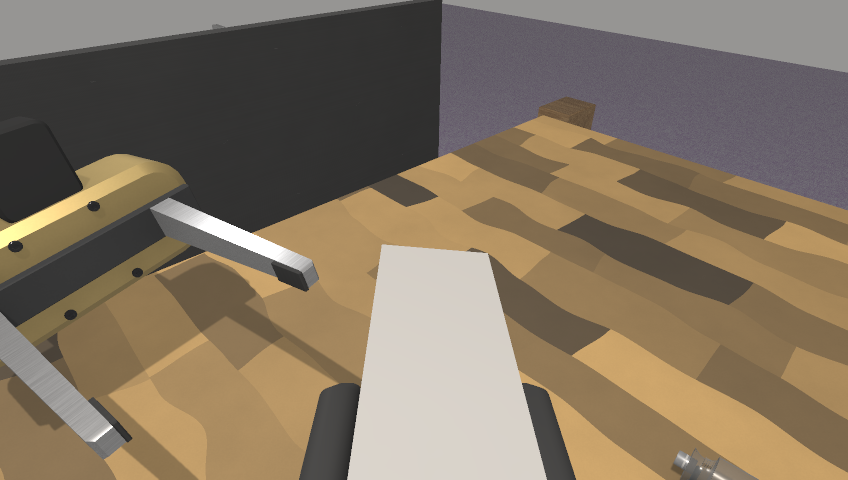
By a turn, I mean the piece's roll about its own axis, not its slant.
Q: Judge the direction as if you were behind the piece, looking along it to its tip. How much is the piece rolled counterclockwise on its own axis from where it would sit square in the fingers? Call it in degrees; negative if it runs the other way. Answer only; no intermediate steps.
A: -5
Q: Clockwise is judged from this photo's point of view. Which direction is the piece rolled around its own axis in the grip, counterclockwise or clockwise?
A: Clockwise
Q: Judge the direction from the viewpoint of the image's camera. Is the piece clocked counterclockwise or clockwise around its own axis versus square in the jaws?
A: Clockwise
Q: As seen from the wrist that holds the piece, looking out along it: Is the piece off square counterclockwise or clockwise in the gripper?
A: Clockwise
